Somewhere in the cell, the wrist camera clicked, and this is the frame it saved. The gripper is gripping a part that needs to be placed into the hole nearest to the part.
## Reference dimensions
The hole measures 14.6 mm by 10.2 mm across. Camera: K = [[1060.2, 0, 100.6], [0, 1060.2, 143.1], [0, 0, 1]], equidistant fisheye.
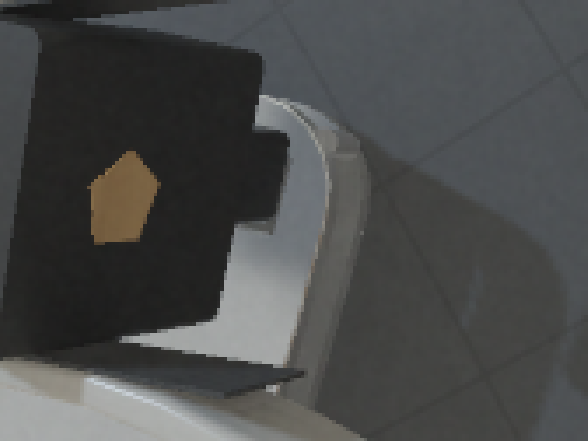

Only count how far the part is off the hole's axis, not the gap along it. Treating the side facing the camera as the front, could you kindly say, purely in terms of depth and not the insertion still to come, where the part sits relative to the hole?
In front of it
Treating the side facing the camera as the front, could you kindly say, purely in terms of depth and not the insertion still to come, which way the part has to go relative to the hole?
Toward the back
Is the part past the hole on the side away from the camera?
No
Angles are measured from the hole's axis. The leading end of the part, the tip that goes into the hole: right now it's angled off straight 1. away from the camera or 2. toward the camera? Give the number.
2
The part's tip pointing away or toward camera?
toward
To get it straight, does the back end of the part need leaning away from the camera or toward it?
Toward the camera
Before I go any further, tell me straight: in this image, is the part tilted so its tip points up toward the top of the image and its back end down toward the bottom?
Yes
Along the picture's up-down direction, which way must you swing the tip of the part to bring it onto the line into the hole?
Downward
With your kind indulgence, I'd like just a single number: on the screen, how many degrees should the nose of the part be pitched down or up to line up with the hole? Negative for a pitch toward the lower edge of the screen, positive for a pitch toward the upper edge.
-3.1°
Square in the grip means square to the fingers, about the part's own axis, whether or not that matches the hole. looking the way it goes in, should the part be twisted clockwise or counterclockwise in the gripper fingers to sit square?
counterclockwise
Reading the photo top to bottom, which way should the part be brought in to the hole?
Toward the bottom
